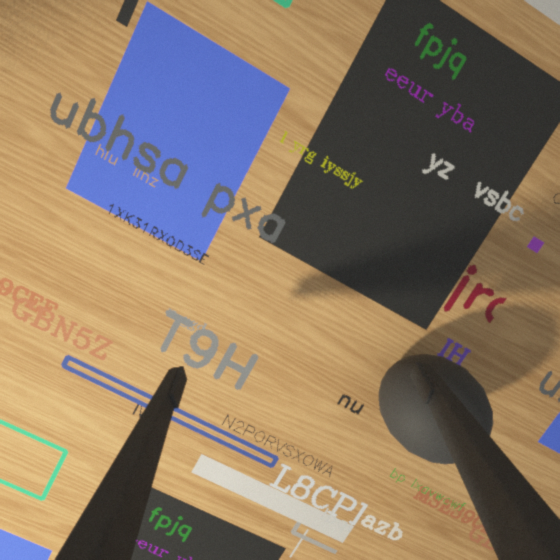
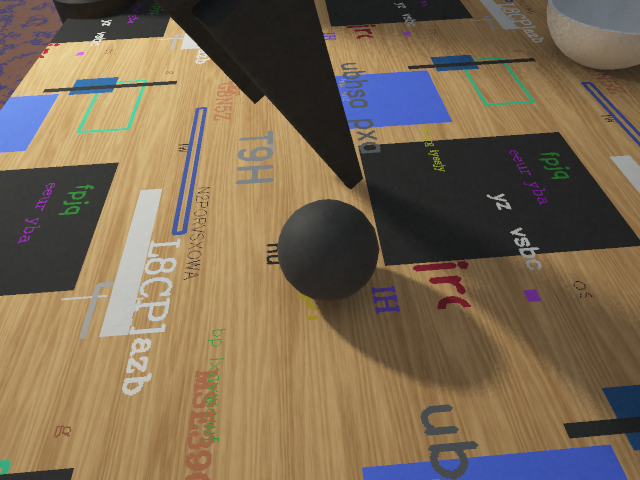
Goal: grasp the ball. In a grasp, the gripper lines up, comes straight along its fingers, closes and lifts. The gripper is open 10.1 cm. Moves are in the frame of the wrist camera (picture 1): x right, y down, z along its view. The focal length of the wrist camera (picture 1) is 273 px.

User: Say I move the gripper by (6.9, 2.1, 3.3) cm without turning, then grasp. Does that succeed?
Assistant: Yes

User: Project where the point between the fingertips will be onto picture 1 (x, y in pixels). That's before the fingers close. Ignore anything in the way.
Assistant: (417, 387)

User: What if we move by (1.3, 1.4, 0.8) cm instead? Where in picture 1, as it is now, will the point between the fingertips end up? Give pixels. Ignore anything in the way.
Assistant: (326, 394)

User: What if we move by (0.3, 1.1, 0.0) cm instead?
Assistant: (306, 393)

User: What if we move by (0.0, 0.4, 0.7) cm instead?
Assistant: (298, 373)
